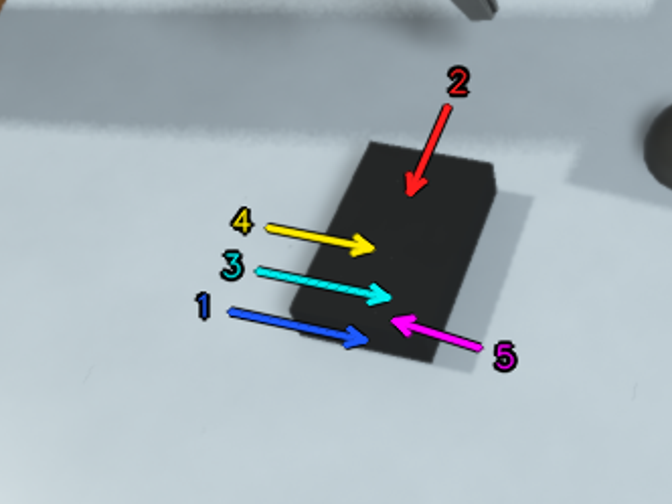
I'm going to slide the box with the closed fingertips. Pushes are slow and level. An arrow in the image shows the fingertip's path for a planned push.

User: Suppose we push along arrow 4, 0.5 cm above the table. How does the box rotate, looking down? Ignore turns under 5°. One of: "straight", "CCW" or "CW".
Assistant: straight
